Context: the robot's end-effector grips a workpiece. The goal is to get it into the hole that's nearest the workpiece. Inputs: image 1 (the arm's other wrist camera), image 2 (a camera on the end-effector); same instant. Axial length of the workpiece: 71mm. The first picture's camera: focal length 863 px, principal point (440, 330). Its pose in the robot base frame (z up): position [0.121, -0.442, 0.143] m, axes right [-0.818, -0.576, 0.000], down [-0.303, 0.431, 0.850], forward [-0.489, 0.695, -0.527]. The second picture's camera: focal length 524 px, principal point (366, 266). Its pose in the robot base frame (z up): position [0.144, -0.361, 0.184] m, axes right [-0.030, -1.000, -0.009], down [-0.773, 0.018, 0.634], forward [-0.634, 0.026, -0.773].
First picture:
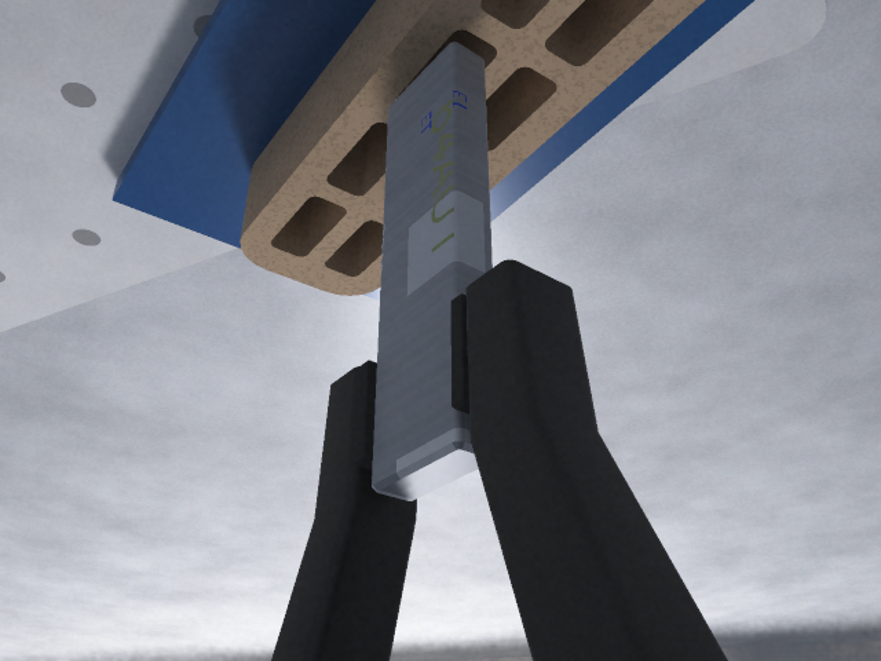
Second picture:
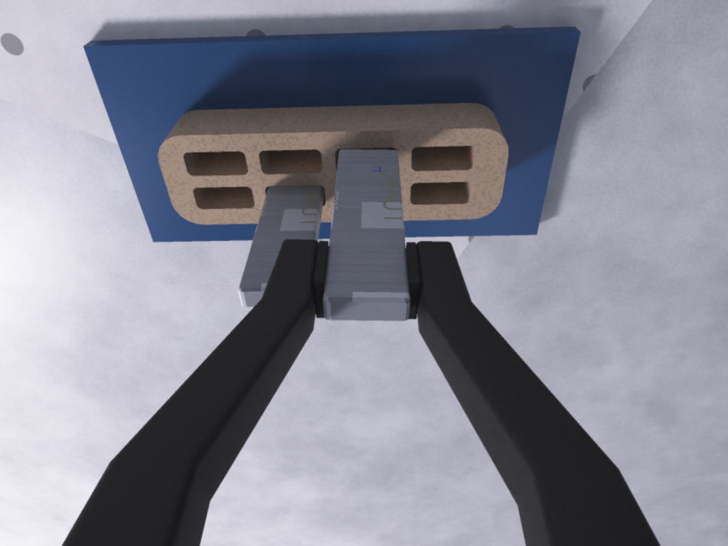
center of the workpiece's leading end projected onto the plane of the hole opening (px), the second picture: (368, 153)
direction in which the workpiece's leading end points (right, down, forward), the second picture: [0.01, -0.63, 0.77]
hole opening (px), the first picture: (444, 78)
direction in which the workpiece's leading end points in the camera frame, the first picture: [0.00, -0.85, 0.53]
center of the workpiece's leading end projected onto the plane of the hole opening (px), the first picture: (435, 69)
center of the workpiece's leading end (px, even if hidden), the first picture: (435, 83)
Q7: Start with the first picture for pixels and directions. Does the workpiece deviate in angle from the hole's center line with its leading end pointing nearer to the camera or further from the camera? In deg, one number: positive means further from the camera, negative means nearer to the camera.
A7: 0.0
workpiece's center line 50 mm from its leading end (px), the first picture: (433, 335)
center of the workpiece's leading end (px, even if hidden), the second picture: (368, 158)
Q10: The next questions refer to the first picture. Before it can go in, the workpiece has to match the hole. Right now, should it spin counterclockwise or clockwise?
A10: counterclockwise
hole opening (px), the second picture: (366, 160)
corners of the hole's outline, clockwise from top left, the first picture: (459, 25), (501, 51), (431, 124), (390, 104)
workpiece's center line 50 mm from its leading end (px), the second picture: (367, 253)
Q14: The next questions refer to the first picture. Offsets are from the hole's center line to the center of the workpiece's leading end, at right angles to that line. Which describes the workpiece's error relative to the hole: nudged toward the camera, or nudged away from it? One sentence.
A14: It's nudged toward the camera.
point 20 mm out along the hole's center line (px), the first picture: (444, 164)
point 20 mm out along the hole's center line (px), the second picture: (365, 191)
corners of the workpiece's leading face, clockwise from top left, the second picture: (341, 150), (395, 150), (395, 166), (341, 165)
